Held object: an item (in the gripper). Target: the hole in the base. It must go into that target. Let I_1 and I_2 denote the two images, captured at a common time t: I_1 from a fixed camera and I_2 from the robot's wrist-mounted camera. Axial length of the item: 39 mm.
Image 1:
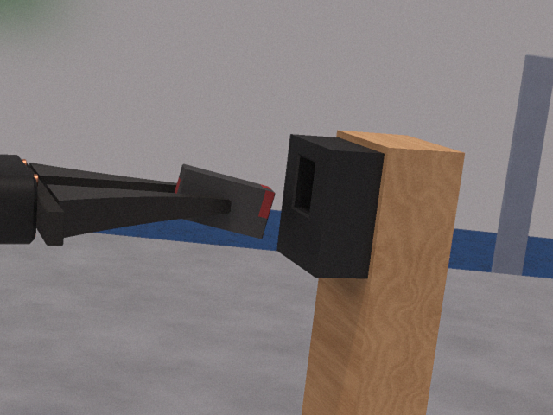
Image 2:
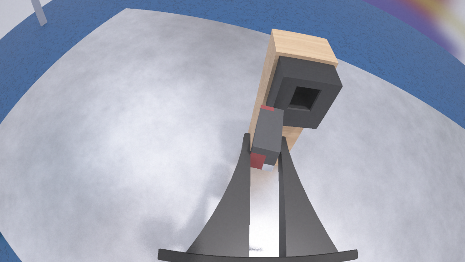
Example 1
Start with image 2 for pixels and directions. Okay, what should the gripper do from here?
Swing the item's back end 6 degrees right and 13 degrees away from the camera, pivoting on its leading end. Move the item 26.2 mm right and 7.5 mm towards the camera. Then guide it straight in.
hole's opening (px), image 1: (303, 185)
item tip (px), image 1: (265, 212)
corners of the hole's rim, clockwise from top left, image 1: (298, 155), (314, 162), (308, 215), (292, 206)
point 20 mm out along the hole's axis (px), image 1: (256, 183)
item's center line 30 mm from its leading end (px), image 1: (197, 194)
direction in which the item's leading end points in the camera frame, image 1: [0.94, 0.25, 0.22]
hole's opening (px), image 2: (303, 99)
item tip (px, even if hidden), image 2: (269, 117)
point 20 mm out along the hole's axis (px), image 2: (308, 122)
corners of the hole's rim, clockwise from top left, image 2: (297, 87), (320, 90), (309, 110), (288, 108)
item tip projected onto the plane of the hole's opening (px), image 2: (268, 111)
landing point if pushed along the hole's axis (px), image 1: (279, 213)
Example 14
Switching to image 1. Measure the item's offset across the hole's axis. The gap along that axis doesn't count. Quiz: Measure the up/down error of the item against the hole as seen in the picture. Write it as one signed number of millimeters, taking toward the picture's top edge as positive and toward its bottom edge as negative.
-12.0 mm
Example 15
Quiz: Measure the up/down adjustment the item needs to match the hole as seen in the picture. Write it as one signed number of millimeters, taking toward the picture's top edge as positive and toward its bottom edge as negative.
+12.0 mm
